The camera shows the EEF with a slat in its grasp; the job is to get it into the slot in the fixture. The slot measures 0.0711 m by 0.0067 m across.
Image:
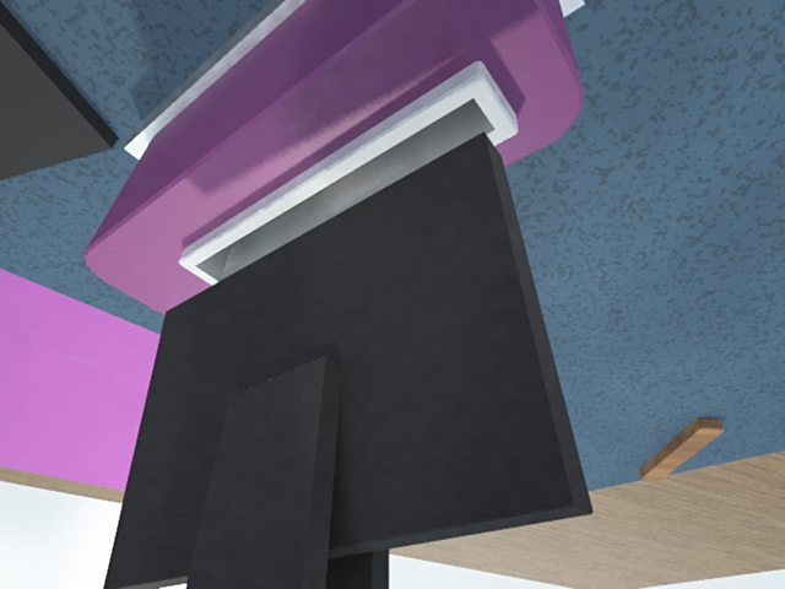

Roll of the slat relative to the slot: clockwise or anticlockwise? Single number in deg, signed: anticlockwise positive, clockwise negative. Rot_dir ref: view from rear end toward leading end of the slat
-2.4
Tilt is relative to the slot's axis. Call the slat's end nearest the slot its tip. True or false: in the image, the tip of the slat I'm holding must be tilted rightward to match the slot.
True
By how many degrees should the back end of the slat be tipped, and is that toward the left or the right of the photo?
8.2°, toward the left.
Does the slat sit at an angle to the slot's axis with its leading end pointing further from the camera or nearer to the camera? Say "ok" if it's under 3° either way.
ok
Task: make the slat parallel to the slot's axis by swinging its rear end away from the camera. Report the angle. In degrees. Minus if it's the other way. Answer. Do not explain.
-1.1
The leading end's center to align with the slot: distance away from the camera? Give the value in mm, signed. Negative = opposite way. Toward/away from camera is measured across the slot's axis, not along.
3.5
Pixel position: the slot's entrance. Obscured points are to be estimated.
(319, 209)
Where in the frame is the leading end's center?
(306, 245)
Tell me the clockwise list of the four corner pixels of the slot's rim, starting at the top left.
(194, 265), (473, 97), (495, 129), (219, 282)
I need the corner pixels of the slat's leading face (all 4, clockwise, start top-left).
(166, 310), (483, 130), (501, 155), (189, 321)
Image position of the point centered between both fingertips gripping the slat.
(310, 393)
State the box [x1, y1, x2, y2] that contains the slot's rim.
[194, 97, 495, 282]
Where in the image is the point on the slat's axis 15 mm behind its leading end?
(303, 321)
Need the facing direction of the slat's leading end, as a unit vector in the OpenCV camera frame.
[-0.05, -0.82, 0.56]
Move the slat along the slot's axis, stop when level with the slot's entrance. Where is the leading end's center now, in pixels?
(319, 195)
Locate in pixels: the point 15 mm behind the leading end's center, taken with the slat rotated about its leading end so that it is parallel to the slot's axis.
(289, 317)
